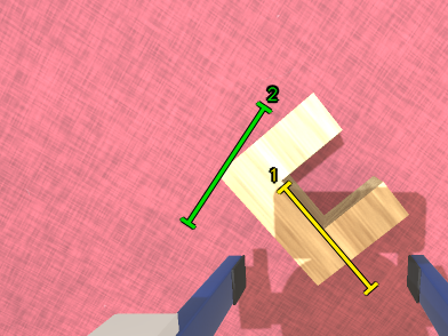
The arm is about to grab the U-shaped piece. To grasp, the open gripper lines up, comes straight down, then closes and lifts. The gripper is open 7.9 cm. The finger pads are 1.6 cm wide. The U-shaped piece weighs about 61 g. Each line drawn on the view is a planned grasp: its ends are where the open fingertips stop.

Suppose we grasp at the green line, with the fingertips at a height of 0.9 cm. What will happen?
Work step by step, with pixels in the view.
Open fingertips: [188, 223] and [264, 107]
Way in: clear.
The fingers overlap it by 2.2 cm from their tips.
They meet a corner or a slope.
That's too steep for friction to hold.
Answer: It slips out as the fingers close.
